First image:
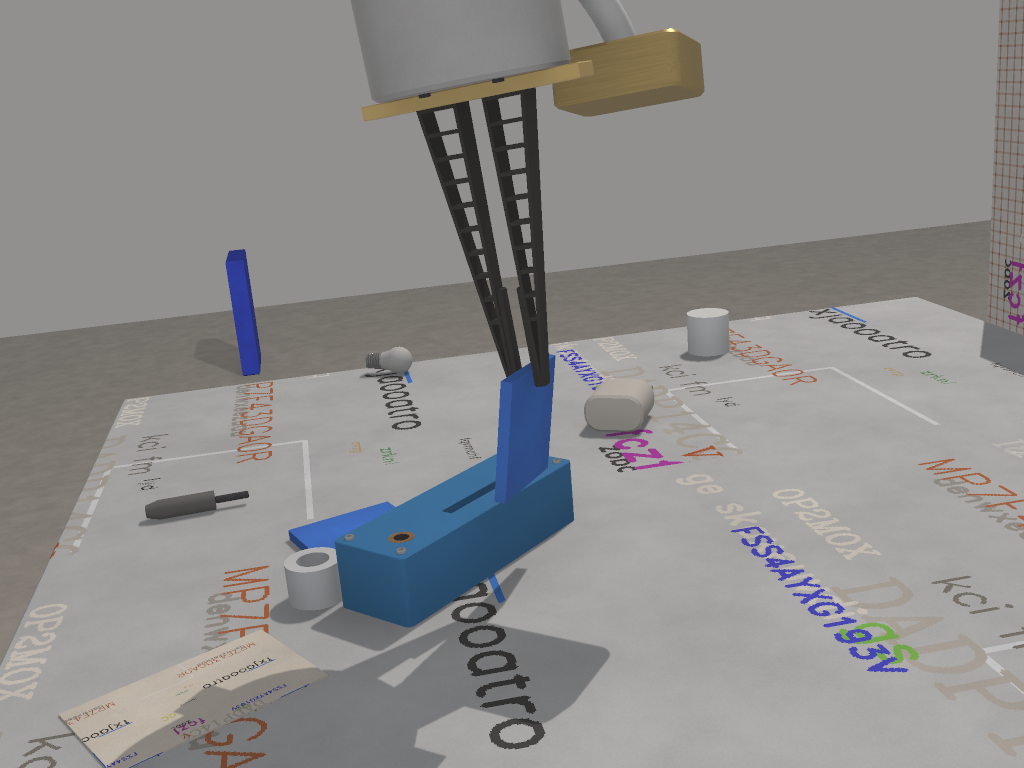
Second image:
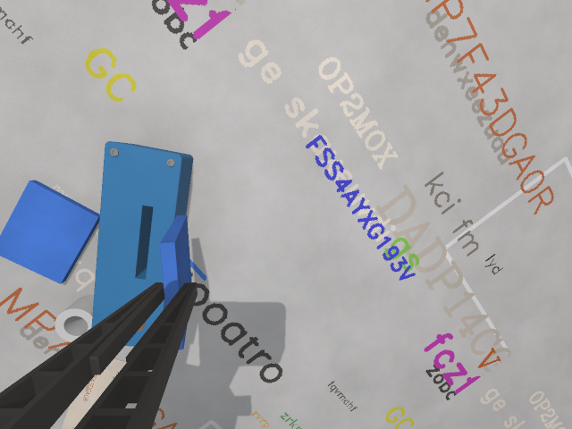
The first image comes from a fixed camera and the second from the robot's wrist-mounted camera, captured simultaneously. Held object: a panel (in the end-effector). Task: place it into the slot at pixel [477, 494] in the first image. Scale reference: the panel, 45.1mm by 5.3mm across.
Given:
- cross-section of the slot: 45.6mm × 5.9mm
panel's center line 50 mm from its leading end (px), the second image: (173, 293)
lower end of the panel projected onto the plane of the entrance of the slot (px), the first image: (523, 502)
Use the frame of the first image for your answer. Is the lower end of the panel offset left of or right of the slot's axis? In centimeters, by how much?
right, 2.05 cm
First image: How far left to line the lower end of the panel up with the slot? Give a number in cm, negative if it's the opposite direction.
+2.05
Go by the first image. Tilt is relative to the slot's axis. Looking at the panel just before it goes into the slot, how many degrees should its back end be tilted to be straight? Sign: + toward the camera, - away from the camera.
-3°
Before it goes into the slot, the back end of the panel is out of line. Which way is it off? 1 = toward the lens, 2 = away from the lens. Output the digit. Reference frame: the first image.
1
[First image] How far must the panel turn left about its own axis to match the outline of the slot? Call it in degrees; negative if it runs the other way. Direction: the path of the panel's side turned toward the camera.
+11
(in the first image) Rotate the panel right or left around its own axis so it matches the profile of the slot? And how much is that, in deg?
left, 11 degrees
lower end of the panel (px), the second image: (184, 253)
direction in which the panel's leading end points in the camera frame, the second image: [-0.26, -0.19, 0.95]
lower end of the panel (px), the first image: (522, 484)
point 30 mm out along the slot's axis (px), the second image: (120, 262)
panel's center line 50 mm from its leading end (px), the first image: (528, 378)
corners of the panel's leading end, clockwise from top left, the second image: (176, 215), (186, 214), (192, 289), (182, 290)
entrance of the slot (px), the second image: (143, 243)
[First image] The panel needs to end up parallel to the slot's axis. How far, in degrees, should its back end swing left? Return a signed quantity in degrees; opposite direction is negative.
+7
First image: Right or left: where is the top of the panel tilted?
right
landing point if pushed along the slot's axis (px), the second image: (188, 248)
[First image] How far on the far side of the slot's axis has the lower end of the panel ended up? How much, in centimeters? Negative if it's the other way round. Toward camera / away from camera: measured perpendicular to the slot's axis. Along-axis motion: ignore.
-1.55
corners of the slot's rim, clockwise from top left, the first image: (441, 510), (502, 476), (512, 478), (451, 513)
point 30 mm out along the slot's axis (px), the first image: (471, 432)
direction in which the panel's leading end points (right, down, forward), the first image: [-0.05, 0.94, 0.34]
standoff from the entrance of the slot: 0.90 cm
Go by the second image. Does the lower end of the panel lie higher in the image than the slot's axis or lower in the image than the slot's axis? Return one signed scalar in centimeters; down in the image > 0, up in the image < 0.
+0.40
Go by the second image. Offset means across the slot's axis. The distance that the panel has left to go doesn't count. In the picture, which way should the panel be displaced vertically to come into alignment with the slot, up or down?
Up
